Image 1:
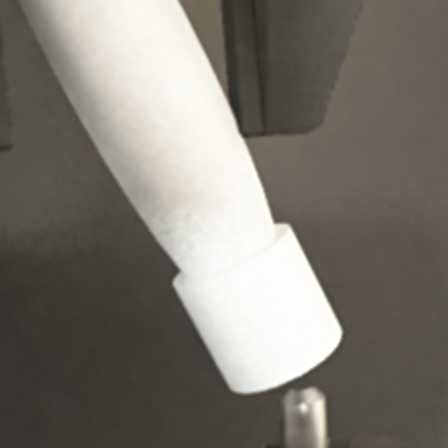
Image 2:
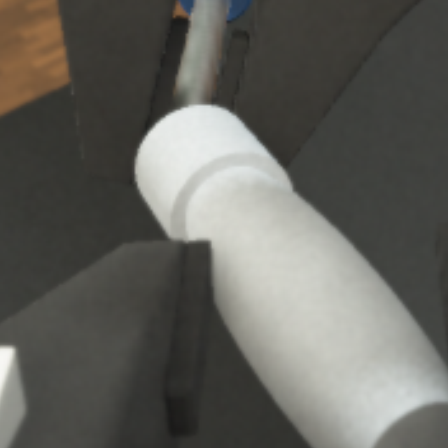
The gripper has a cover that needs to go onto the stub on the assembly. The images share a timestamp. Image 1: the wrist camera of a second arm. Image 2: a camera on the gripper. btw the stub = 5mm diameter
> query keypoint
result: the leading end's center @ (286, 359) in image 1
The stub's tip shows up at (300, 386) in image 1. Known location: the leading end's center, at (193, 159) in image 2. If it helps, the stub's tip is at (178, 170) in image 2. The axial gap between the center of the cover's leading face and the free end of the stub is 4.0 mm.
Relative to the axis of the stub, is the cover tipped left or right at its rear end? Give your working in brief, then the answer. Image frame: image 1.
Leading end at (286, 359)
30 mm back along its center line: (144, 88)
If it were straight, that would be at (266, 58)
The difference has a component of 121.5 px left
At about 10.71 px/mm, that's 121.5 / 10.71 = 11.3 mm
Its rear end leans asin(11.3 / 30) = 22° that way, so its leading end points right
Final answer: left
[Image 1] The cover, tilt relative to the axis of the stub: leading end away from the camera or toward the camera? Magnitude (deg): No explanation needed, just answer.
away, 7°
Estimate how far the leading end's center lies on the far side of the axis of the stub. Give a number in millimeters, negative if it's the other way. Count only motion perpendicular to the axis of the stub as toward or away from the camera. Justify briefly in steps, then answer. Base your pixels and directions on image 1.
Image 1: leading end at (286, 359), stub at (300, 386)
Image 2: leading end at (193, 159), stub at (178, 170)
Let g be the gap along the axis, d the offset away from image 1's camera, and s the offset to the right in image 1
s ≈ -1.3 mm
In image 1 it looks 2.9 mm out along the axis: 0.97 g + 0.26 d = 2.9
In image 2 it looks -1.3 mm out along the axis: 0.5 g + 0.87 d = -1.3
Solving: g = 4.0 mm, d = -3.8 mm
Final answer: -3.8
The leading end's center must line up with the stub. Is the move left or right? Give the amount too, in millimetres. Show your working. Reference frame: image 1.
Leading end at (286, 359), stub at (300, 386)
Gap along the axis ≈ 4.0 mm
Pushed straight on, it lands at (289, 397)
Its miss has a component of 12.5 px left
Scale that way ≈ 9.66 px/mm
Offset = 12.5 / 9.66 = 1.3 mm
Final answer: right, 1.3 mm
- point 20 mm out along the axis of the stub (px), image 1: (288, 199)
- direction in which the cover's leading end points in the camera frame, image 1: [0.40, 0.86, 0.31]
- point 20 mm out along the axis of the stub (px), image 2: (157, 275)
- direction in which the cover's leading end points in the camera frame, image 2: [-0.46, -0.30, 0.84]
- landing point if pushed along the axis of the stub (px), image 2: (196, 141)
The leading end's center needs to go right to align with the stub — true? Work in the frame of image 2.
no
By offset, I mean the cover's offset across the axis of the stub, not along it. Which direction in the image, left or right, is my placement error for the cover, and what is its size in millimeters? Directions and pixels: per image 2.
Right, 1.3 mm
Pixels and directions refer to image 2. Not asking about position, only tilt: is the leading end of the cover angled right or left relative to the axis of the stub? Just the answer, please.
left
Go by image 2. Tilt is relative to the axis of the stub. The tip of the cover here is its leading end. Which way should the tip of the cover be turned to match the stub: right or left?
Right
